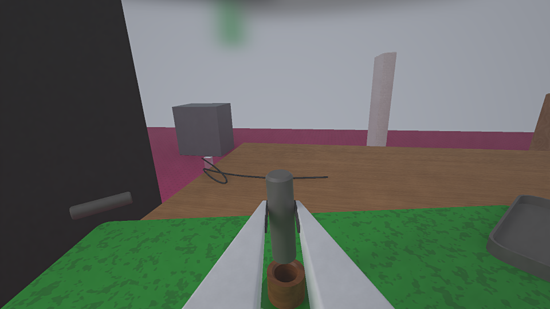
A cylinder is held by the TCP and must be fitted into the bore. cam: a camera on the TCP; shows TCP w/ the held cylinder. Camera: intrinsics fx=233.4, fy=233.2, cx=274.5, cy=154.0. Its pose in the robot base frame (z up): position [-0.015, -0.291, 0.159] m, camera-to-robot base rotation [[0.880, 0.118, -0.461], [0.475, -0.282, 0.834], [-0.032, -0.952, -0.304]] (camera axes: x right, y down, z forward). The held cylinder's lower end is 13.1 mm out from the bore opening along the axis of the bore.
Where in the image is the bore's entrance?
(285, 270)
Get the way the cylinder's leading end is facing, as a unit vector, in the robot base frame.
[0.01, 0.04, -1.00]
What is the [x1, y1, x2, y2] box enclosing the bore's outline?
[274, 262, 297, 280]
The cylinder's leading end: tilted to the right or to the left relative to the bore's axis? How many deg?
2 degrees right
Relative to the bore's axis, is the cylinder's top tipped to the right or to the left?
Left
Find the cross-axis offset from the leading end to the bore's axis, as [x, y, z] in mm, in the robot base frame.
[0.5, 0.6, 0.0]
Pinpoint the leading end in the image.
(284, 256)
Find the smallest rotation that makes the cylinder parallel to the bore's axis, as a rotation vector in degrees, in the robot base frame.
[-3, 1, 0]
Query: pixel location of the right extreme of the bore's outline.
(297, 270)
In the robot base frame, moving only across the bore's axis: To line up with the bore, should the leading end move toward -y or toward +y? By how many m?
0.0006 m +y
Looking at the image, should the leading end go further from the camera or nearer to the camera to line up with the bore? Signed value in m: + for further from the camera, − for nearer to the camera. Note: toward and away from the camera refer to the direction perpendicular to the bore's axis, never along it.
0.0003
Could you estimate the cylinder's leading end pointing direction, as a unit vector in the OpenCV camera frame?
[0.07, 0.94, 0.33]
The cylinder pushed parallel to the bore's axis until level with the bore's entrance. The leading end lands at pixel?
(284, 271)
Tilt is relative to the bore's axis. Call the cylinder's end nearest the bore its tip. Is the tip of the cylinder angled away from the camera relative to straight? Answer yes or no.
yes
